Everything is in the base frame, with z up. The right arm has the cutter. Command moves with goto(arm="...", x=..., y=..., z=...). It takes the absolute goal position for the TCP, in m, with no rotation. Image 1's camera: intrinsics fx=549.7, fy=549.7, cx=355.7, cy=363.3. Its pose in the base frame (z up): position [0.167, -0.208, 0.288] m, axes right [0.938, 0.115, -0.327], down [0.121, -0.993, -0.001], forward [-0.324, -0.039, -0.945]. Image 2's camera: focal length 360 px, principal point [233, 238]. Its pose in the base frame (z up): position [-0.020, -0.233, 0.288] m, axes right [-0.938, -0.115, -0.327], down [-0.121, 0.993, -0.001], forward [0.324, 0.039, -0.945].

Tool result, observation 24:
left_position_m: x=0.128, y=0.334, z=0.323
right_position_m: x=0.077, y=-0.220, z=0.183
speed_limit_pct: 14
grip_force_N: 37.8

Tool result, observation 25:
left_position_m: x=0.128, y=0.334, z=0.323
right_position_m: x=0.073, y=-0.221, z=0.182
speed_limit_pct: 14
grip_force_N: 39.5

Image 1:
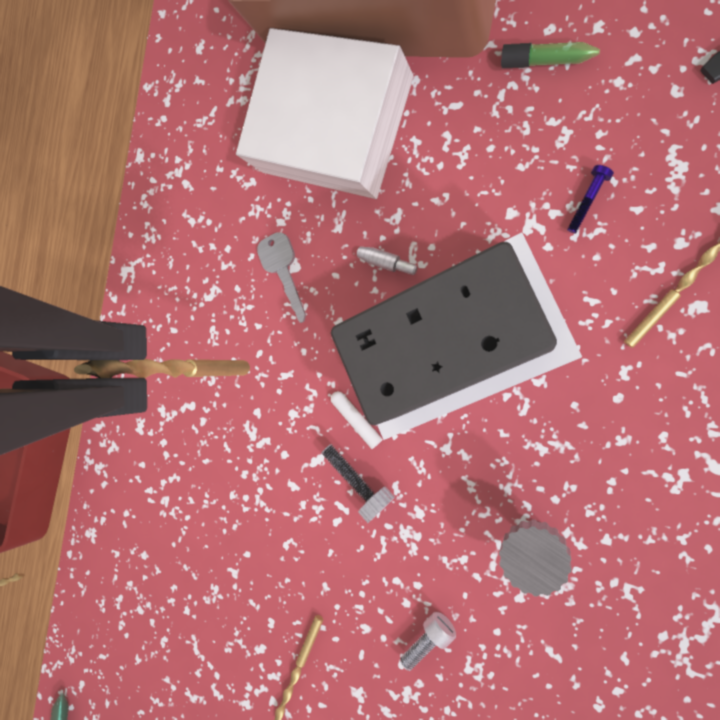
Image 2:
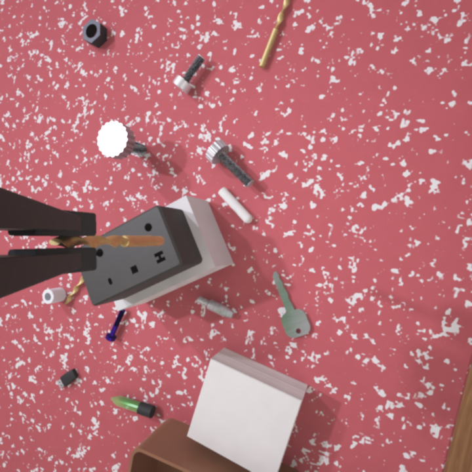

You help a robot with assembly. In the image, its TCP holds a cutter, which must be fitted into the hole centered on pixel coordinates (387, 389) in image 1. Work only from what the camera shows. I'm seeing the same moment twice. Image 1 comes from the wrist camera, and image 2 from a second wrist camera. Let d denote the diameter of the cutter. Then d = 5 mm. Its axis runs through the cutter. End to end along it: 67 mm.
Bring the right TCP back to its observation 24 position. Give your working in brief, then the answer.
Now at x=0.073, y=-0.221, z=0.182
Move by x=0.004, y=0.001, z=0.001
x: 0.073 + 0.004 = 0.077
y: -0.221 + 0.001 = -0.220
z: 0.182 + 0.001 = 0.183
=> goto(arm="right", x=0.077, y=-0.220, z=0.183)
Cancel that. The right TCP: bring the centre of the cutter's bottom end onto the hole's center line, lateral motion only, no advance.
goto(arm="right", x=0.110, y=-0.225, z=0.182)
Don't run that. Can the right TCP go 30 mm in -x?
goto(arm="right", x=0.043, y=-0.221, z=0.182)
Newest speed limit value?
14%
